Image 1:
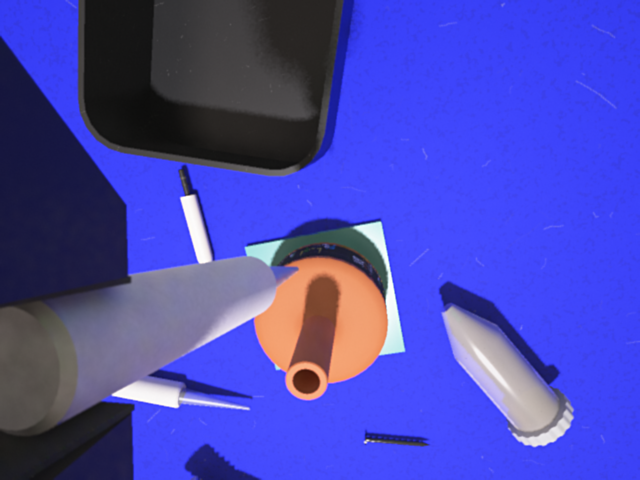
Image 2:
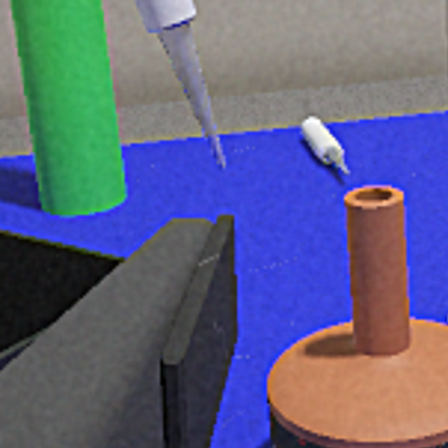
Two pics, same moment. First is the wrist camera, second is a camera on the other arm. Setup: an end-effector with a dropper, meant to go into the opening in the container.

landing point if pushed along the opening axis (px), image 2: [224, 184]

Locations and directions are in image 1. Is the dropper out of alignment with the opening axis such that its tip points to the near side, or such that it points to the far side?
far side

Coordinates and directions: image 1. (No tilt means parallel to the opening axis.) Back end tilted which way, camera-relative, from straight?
Toward the camera.
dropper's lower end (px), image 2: [223, 167]
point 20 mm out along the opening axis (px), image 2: [369, 118]
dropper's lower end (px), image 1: [296, 269]

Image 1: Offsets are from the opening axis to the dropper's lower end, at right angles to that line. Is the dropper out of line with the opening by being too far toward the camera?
Yes

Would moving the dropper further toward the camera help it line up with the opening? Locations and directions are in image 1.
No
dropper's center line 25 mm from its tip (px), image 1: [270, 278]
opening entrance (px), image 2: [373, 195]
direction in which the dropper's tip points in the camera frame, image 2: [0.29, 0.92, 0.27]
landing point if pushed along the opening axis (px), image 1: [298, 264]
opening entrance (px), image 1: [306, 381]
